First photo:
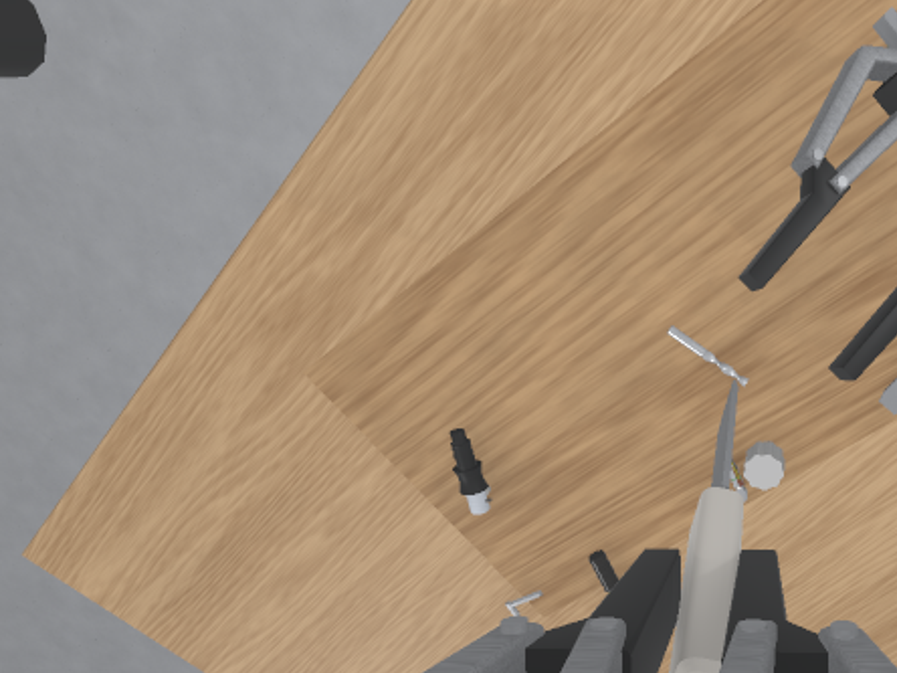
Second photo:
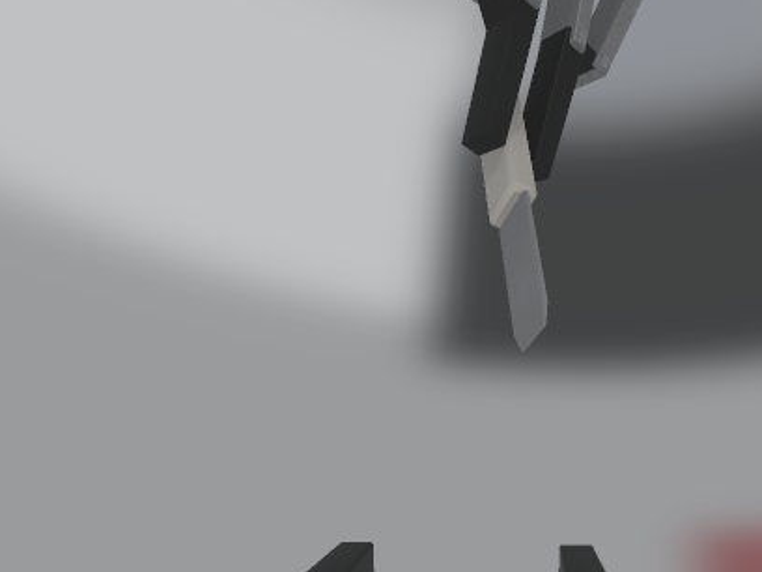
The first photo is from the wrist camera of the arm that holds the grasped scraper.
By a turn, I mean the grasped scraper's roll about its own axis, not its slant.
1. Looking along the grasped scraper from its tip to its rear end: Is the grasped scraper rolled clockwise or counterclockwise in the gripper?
Counterclockwise
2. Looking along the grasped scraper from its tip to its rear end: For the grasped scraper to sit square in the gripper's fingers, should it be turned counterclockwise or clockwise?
Clockwise
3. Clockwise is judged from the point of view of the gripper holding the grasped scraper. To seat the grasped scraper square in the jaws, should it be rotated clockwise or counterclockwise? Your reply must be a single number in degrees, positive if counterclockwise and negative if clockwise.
16
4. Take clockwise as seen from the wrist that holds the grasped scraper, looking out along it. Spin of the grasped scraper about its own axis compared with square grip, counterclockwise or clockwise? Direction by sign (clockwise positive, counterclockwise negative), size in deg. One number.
16
